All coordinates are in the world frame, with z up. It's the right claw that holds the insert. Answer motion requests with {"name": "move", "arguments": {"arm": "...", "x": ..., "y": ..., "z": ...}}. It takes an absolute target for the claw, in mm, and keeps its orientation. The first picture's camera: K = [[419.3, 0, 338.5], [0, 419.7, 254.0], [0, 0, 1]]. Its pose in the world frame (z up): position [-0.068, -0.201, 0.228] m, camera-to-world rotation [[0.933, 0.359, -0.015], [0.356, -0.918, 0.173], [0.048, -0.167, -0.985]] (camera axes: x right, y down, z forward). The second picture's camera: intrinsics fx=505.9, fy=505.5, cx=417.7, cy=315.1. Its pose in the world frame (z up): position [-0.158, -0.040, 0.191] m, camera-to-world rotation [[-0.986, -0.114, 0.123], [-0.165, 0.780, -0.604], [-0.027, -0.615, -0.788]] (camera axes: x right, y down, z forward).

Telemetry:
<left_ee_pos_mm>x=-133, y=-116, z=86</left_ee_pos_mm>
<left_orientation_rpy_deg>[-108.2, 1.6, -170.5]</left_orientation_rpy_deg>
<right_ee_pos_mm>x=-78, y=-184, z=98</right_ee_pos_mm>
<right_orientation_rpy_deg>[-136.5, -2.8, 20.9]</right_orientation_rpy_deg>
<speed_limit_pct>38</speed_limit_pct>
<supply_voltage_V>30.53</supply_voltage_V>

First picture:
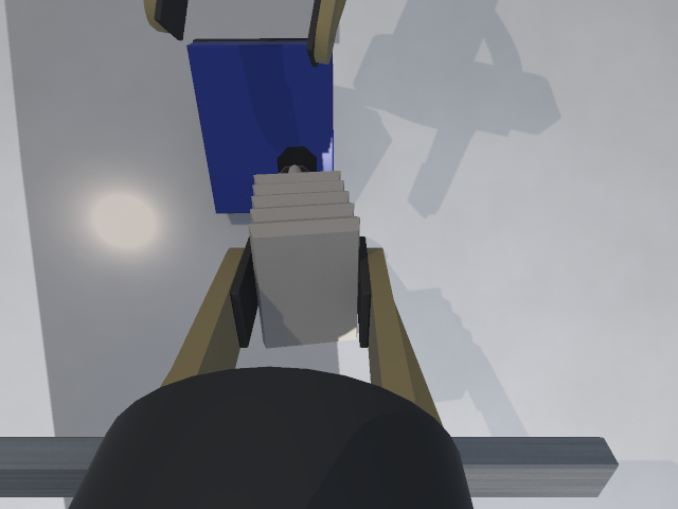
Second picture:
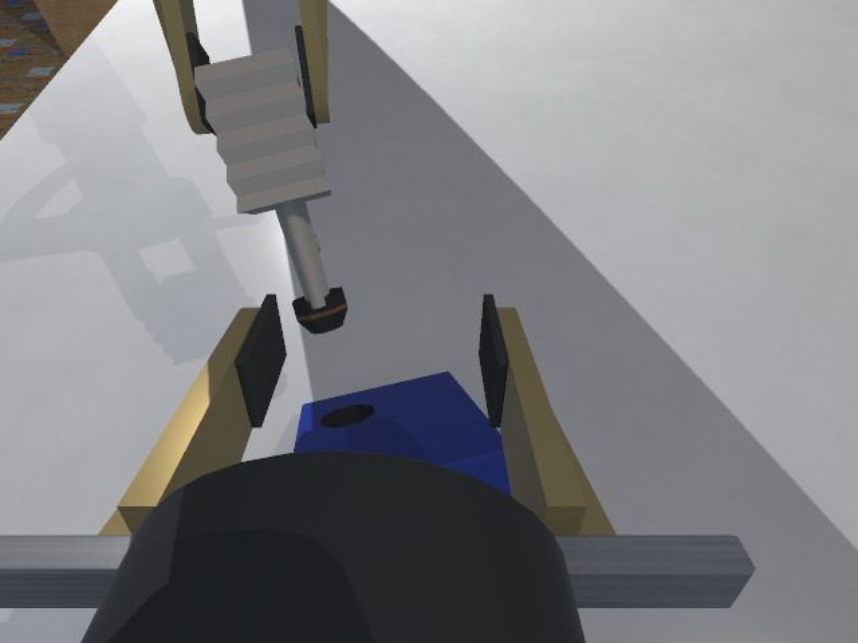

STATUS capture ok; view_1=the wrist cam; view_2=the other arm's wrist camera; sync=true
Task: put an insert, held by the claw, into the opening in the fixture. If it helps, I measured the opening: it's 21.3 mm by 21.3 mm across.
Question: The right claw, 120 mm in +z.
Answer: {"name": "move", "arguments": {"arm": "right", "x": -78, "y": -184, "z": 218}}
